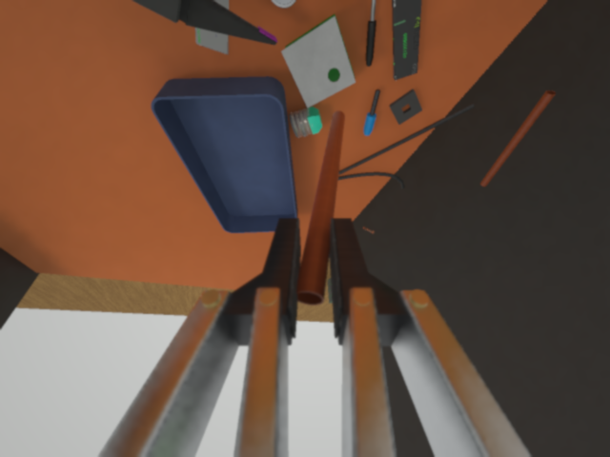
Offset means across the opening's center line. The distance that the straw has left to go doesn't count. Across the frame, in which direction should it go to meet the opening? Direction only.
left

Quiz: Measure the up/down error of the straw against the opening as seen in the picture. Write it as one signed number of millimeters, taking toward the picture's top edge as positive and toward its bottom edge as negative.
-17.5 mm

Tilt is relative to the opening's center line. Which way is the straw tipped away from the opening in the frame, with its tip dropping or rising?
rising

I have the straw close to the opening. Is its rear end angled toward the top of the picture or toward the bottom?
Bottom

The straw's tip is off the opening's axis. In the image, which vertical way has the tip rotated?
Up

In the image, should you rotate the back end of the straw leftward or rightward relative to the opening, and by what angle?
Rightward, 4°
